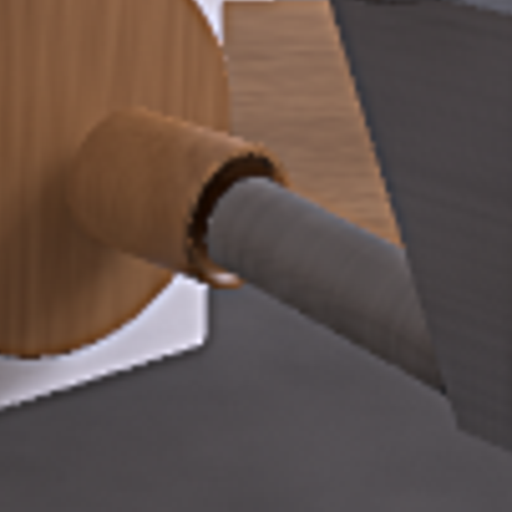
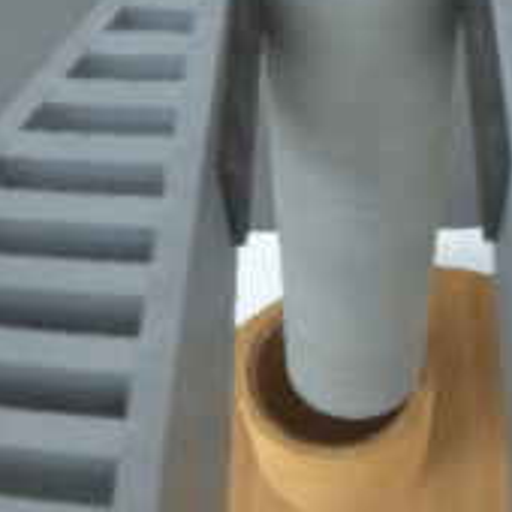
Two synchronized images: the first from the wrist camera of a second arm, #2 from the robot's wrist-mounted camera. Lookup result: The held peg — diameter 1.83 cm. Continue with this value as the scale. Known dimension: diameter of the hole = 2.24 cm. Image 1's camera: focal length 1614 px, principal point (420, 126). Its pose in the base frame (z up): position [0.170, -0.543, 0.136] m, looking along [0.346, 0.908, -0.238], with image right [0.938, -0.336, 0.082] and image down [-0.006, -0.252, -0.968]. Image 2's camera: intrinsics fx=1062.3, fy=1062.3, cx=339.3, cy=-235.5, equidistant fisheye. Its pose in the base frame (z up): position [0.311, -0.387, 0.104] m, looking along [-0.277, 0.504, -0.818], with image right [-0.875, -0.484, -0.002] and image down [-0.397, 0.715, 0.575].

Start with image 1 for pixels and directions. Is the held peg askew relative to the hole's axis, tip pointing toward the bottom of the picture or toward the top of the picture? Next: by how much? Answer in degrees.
6° up
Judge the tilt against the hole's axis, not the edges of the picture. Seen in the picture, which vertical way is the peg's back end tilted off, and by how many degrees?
Down, 6°
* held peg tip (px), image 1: (241, 222)
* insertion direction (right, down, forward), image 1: [-0.77, -0.21, 0.61]
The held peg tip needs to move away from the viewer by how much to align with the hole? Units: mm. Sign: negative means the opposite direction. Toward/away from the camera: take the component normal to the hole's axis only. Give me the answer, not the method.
3
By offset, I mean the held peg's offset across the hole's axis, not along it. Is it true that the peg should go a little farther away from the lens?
Yes
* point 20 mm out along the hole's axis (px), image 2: (330, 309)
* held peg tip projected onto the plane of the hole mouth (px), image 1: (229, 217)
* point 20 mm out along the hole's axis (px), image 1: (317, 245)
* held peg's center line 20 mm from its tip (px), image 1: (317, 262)
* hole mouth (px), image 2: (335, 368)
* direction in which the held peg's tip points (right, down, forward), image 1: [-0.74, -0.33, 0.59]
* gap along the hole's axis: 3 mm
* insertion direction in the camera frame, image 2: [0.03, 0.82, 0.57]
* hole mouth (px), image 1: (240, 217)
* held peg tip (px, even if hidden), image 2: (355, 363)
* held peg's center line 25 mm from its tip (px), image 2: (356, 264)
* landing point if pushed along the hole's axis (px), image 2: (355, 371)
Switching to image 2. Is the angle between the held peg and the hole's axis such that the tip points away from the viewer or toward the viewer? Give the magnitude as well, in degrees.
6° toward
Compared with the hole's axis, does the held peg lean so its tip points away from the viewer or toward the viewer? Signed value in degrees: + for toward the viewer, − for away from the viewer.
6
